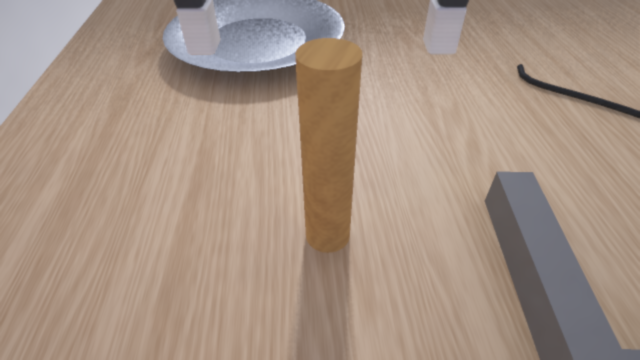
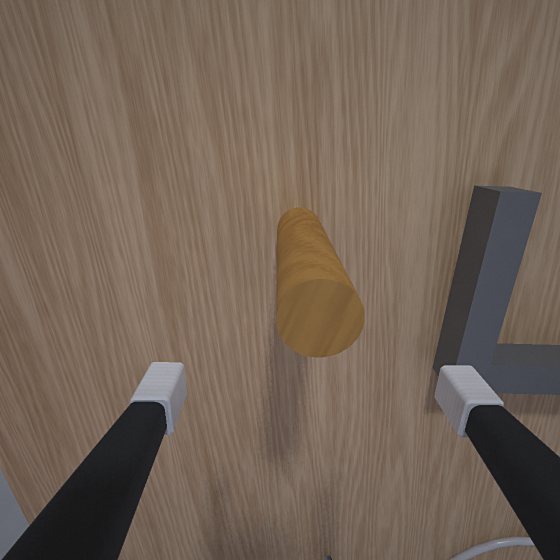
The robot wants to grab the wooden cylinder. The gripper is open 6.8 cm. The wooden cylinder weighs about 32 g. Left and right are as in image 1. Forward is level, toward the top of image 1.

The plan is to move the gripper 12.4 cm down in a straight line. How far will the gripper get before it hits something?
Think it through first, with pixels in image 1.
Path of the gripper's tip: (321, 46) to (323, 260)
Height above the table: 11.8 cm to -0.6 cm
After 10.6 cm, the body of the gripper hits the wooden cylinder at (351, 67).
Answer: About 10.6 cm
